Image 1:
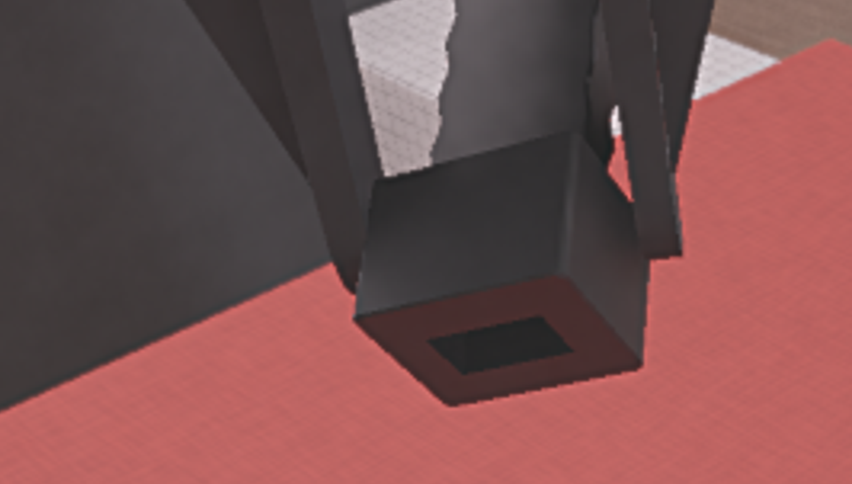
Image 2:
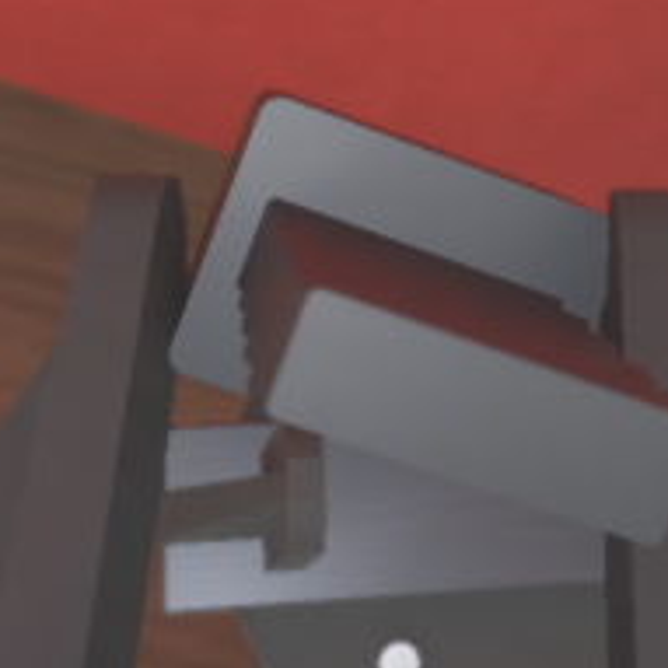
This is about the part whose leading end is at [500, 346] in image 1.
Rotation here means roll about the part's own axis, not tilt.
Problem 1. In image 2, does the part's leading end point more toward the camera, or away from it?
Away

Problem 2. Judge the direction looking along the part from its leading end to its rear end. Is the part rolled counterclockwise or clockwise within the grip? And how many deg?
Counterclockwise, 19 degrees

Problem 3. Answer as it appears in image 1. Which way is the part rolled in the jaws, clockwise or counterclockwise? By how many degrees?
Counterclockwise, 19 degrees

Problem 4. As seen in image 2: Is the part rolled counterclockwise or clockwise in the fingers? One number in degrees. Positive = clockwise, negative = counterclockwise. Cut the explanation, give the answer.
19
